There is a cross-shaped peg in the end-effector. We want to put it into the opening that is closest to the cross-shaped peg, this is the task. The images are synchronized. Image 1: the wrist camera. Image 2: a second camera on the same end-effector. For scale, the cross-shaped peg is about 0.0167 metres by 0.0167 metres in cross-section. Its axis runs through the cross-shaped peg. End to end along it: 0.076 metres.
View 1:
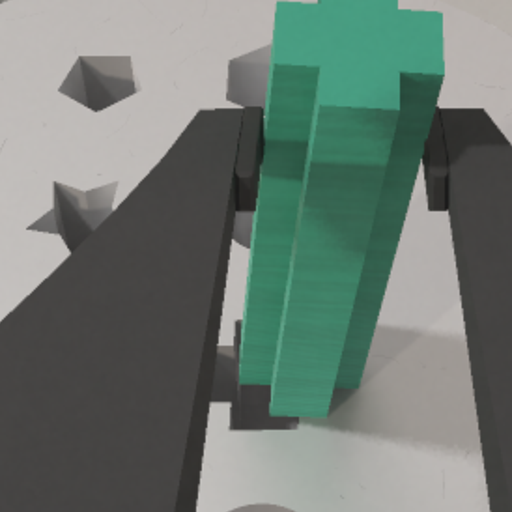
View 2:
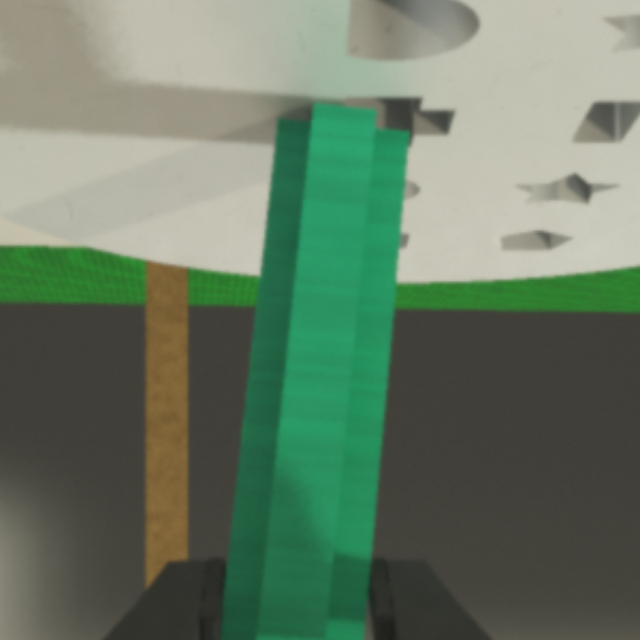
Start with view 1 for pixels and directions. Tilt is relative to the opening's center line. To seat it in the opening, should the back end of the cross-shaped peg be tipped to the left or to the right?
left
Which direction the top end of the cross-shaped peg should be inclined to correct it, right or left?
It should be inclined to the left.
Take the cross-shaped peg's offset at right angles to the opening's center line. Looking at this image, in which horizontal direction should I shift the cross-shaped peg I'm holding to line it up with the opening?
To the left.
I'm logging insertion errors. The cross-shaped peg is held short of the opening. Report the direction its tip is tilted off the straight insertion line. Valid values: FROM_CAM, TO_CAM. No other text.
FROM_CAM
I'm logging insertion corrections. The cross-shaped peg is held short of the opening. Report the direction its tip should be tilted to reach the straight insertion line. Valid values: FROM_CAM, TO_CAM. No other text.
TO_CAM
